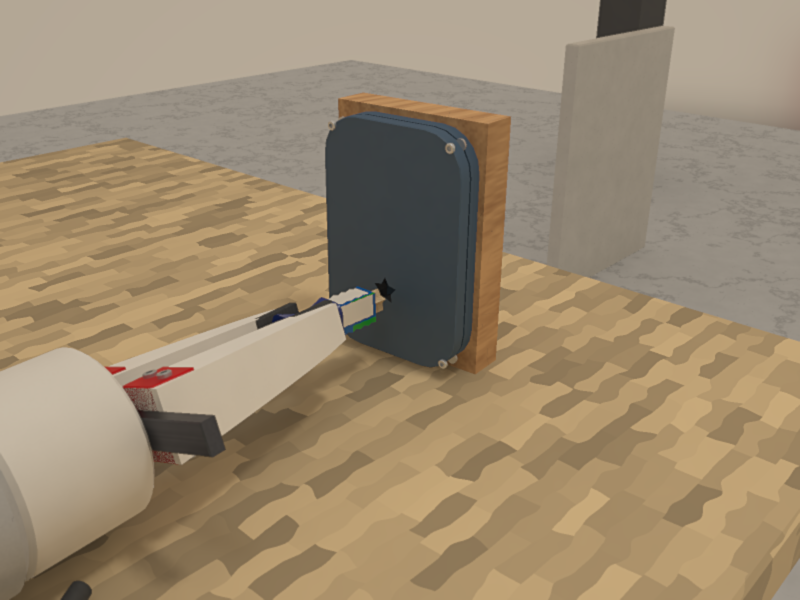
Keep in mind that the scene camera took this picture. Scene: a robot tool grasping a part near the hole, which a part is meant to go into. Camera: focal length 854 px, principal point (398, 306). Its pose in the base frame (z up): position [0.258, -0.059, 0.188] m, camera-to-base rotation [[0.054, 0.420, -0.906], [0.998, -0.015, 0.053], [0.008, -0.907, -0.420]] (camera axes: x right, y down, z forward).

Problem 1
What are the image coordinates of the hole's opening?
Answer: (384, 290)
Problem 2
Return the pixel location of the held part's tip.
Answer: (378, 299)
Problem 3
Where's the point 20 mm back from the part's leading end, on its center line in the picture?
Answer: (345, 313)
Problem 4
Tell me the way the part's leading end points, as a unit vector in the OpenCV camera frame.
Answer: [0.69, -0.30, 0.66]
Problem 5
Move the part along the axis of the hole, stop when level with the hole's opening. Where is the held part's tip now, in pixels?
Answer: (385, 295)
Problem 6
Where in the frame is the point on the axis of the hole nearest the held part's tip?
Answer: (377, 293)
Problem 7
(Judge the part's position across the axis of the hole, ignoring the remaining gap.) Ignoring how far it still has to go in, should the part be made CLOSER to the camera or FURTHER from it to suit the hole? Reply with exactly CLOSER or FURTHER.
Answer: CLOSER
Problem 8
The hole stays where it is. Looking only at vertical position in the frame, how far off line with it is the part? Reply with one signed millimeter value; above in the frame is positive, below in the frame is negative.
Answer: -2 mm
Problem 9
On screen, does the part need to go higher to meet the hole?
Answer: Yes
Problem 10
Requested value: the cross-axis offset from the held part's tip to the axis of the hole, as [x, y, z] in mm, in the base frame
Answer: [-0.1, -0.1, 2.6]
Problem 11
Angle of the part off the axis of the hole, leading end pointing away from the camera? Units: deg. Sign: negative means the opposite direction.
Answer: -5
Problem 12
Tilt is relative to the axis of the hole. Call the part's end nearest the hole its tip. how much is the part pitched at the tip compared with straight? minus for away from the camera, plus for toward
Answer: +5°
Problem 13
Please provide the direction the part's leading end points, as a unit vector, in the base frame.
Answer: [-0.68, 0.73, 0.00]
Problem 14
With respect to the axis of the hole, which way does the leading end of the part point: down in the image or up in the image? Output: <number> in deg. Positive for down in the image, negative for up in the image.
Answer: 4
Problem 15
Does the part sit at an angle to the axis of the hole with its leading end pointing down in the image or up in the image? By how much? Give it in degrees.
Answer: down, 4 degrees
